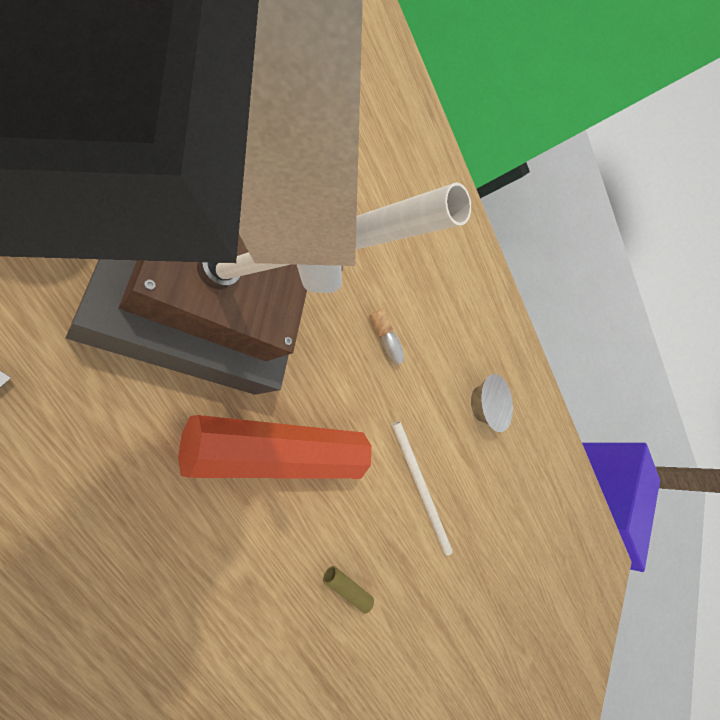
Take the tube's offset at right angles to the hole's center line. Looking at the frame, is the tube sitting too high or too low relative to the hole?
Too low

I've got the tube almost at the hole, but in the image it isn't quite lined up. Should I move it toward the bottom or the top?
top

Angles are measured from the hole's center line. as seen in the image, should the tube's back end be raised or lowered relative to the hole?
it should be raised.

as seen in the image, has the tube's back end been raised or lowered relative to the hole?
it's been lowered.

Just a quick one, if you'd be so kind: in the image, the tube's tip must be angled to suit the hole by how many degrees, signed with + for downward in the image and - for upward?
+13°
